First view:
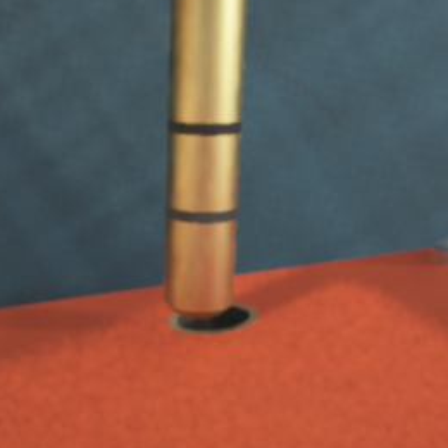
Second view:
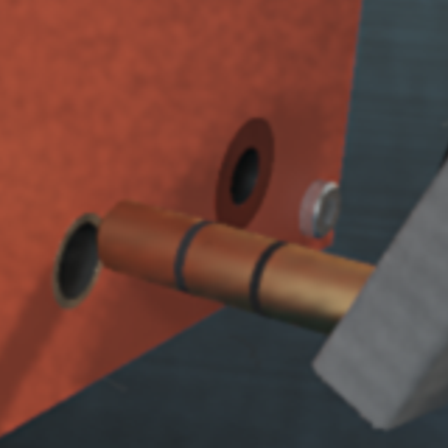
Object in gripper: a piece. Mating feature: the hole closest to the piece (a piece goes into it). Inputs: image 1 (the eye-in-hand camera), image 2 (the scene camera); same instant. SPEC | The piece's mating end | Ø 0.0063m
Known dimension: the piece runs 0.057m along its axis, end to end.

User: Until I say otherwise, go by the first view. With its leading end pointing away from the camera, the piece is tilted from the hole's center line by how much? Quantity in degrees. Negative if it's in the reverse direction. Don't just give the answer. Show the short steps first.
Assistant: If it were straight, the piece would be seen about 71° from end-on
It's seen about 70° from end-on
Its tail end leans 71 - 70 = 1° towards the camera, so its leading end points away from the camera
=> 1
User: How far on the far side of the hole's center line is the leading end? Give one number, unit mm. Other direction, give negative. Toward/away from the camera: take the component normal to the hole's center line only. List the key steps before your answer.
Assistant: The first view: leading end at (197,309), hole at (212,318)
The second view: leading end at (111,232), hole at (79,260)
Let g be the gap along the axis, d the offset away from the first view's camera, and s the offset to the right in the first view
s ≈ -1.3 mm
In the first view it looks 0.9 mm out along the axis: 0.94 g + 0.34 d = 0.9
In the second view it looks -3.1 mm across the axis (down is positive): 0.96 d + 0.28 s = -3.1
Solving: g = 2.0 mm, d = -2.9 mm
=> -2.9
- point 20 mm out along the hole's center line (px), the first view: (189,110)
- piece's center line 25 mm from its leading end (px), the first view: (207,29)
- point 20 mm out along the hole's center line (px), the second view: (289,320)
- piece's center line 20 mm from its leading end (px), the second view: (308,289)
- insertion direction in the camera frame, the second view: [-0.76, -0.25, 0.60]
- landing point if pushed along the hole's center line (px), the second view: (91,227)
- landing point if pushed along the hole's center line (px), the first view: (200,329)
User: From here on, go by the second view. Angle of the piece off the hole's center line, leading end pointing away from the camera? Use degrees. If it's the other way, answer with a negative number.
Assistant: 8
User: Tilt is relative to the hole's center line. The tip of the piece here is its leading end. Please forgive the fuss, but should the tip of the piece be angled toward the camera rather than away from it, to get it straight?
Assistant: Yes
